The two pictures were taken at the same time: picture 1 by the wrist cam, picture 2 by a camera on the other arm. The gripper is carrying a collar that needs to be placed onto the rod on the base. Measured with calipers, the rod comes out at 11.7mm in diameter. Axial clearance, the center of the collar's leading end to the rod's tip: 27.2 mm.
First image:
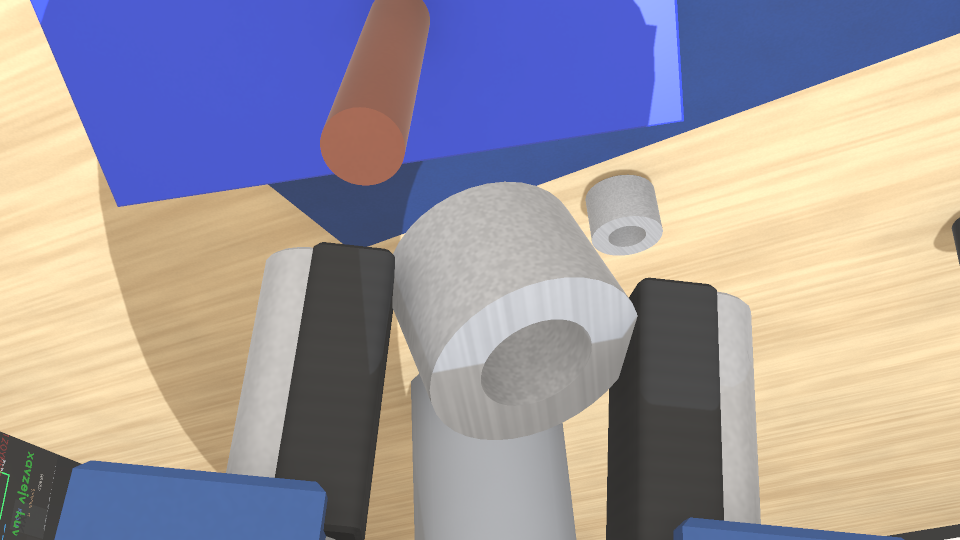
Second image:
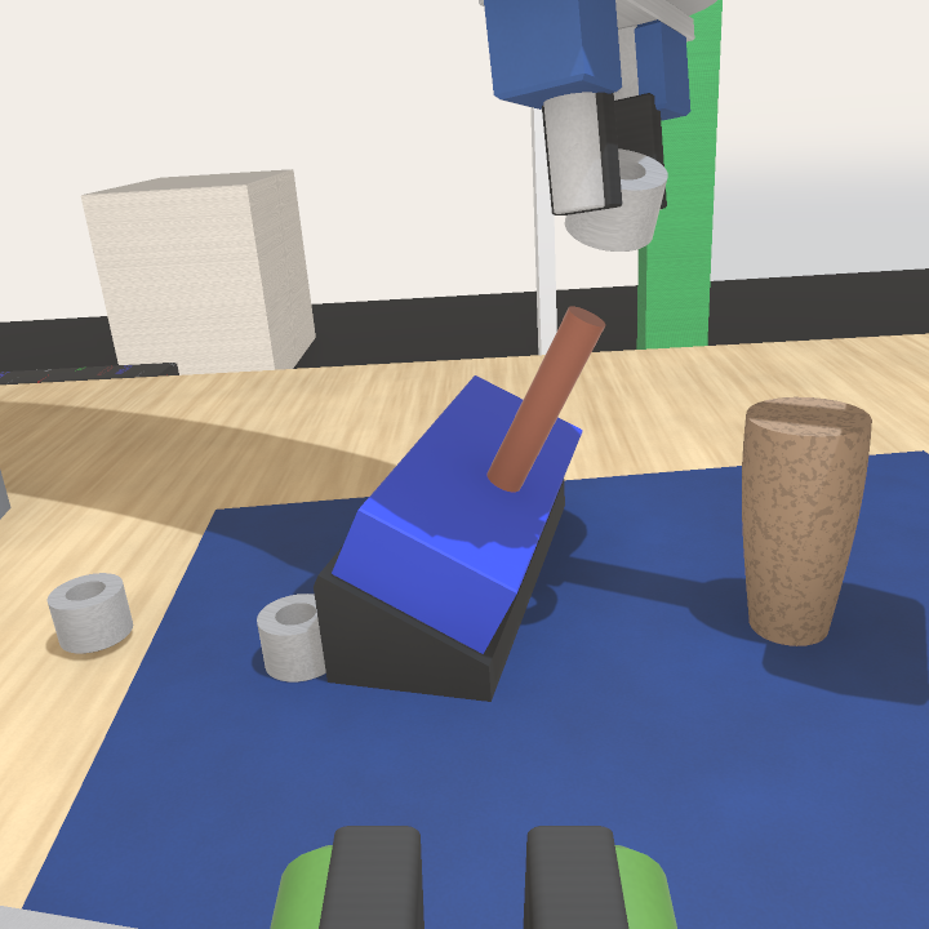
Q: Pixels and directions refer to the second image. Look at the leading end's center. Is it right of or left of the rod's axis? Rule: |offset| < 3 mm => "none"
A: left
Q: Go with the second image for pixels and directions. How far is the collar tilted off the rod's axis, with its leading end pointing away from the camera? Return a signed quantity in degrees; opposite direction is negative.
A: 18
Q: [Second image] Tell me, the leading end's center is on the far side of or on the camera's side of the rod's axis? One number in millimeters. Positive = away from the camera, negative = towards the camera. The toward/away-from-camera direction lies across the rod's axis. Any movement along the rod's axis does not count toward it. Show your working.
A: The second image: leading end at [608, 229], rod at [587, 316]
The first image: leading end at [482, 263], rod at [362, 147]
Let g be the gap along the axis, d the offset away from the second image's camera, and s the offset to the right in the second image
s ≈ -5.4 mm
In the second image it looks 22.0 mm out along the axis: 0.96 g + 0.26 d = 22.0
In the first image it looks 16.6 mm across the axis (right is positive): -0.87 d - 0.5 s = 16.6
Solving: g = 27.2 mm, d = -16.0 mm
Answer: -16.0
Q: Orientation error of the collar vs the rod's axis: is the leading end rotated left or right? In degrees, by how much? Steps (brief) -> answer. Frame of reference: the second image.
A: Leading end at [608, 229]
10 mm back along its center line: [616, 193]
If it were straight, that would be at [626, 192]
The difference has a component of 9.2 px left
At about 4.0 px/mm, that's 9.2 / 4.0 = 2.3 mm
Its tail end leans asin(2.3 / 10) = 13° that way, so its leading end points right
Answer: right, 13°
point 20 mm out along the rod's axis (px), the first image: [342, 216]
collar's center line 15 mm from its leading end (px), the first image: [532, 354]
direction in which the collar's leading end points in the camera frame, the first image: [-0.33, -0.63, 0.70]
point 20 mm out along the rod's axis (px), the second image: [619, 253]
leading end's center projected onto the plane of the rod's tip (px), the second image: [562, 322]
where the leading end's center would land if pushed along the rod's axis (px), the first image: [484, 161]
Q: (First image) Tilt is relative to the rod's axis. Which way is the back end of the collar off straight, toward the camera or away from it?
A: Away from the camera, by 6°.
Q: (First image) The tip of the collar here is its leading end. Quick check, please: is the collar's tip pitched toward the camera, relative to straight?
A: Yes
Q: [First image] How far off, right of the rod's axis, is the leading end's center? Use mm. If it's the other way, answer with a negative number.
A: 16.9
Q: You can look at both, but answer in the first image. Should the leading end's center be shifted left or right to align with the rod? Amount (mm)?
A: left, 16.9 mm
